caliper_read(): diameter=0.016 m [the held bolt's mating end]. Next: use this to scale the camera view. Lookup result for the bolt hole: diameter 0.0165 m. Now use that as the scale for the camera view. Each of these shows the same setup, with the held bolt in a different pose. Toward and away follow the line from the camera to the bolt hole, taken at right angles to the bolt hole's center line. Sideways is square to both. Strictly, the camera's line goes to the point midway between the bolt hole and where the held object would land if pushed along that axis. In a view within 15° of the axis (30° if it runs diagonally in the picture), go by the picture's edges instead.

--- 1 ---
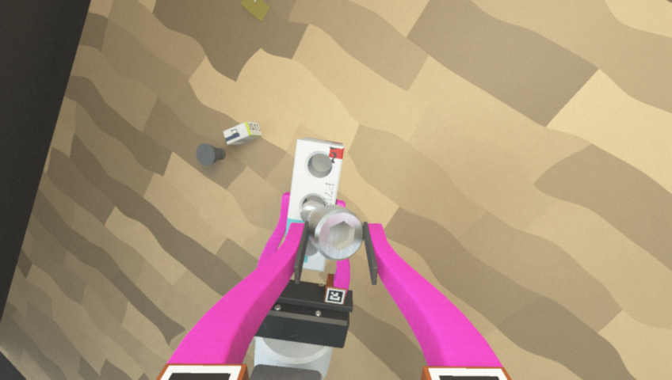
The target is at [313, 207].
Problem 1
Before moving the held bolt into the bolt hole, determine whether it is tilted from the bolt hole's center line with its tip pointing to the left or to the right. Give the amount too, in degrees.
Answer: Left, 17 deg
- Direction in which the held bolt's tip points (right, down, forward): [-0.33, -0.11, 0.94]

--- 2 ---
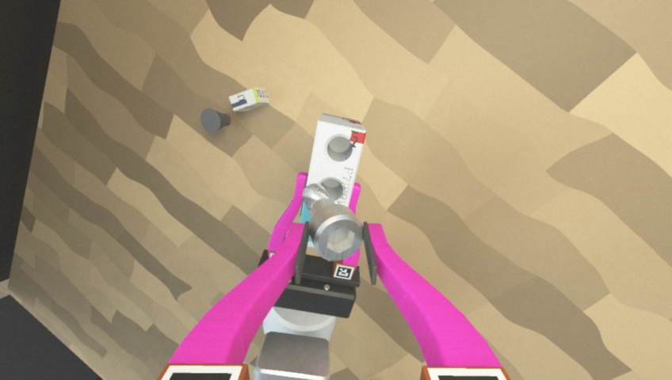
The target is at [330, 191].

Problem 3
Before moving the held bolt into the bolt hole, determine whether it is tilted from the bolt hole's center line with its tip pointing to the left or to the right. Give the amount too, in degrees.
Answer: Left, 17 deg
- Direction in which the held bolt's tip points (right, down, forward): [-0.29, -0.36, 0.89]

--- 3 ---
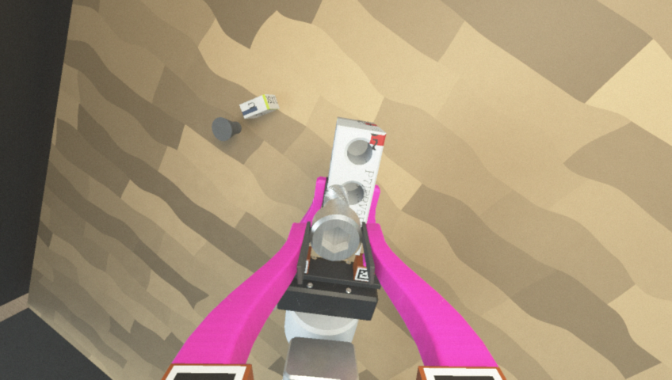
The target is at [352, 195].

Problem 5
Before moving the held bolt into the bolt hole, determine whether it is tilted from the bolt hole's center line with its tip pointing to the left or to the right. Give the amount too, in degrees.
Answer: 0 deg
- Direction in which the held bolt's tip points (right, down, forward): [0.01, -0.35, 0.94]

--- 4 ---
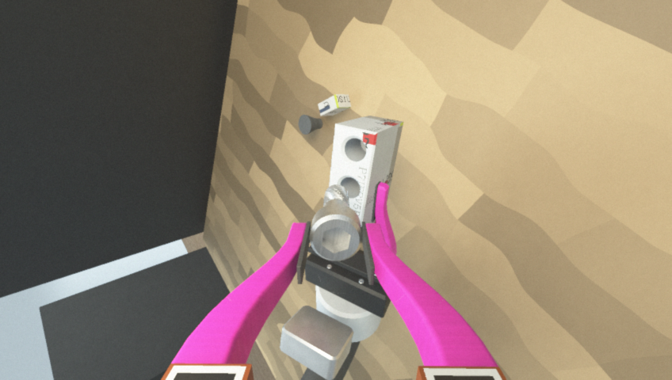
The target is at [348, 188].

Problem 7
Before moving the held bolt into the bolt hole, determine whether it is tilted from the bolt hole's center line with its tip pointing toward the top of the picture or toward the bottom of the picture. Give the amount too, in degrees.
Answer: Up, 17 deg
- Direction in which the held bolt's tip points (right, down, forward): [0.01, -0.35, 0.94]

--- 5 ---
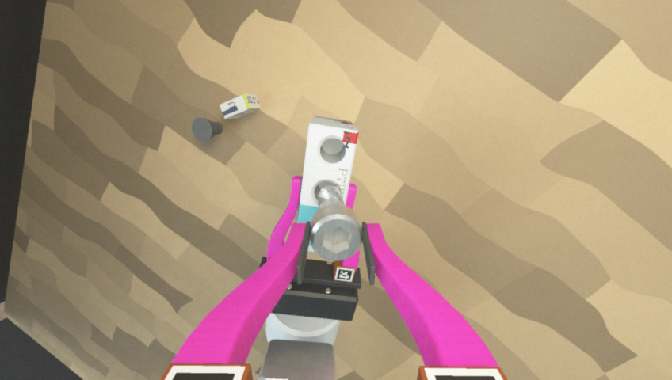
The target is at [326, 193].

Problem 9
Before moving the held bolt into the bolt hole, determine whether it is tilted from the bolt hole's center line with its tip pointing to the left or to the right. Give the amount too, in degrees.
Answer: Left, 3 deg
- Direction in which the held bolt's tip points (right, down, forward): [-0.08, -0.34, 0.94]

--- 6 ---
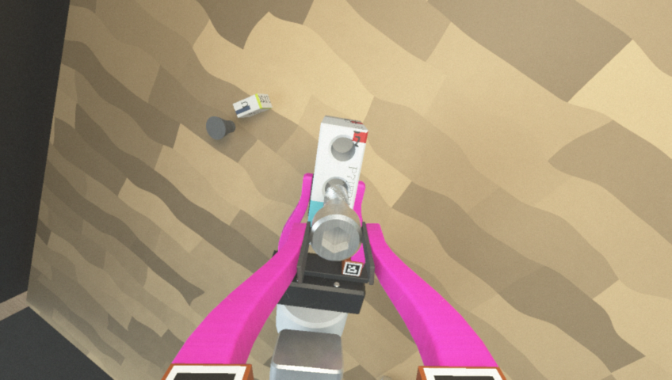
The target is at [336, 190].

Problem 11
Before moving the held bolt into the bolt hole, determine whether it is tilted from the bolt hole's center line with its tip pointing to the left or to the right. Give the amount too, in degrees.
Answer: 0 deg
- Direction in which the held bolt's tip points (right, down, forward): [0.01, -0.35, 0.94]

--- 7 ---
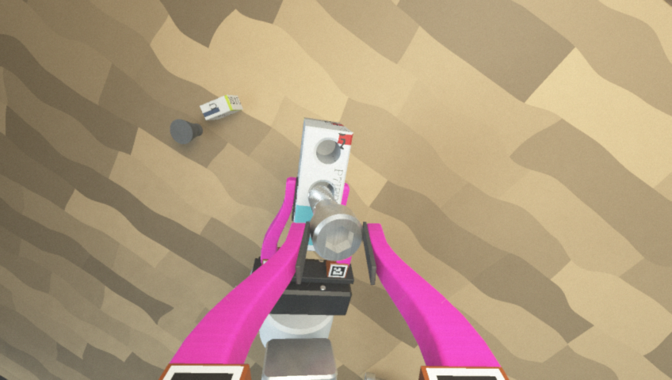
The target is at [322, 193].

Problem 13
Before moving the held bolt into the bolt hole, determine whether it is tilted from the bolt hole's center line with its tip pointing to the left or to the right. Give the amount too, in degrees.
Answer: Left, 5 deg
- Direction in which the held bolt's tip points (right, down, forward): [-0.22, -0.33, 0.92]
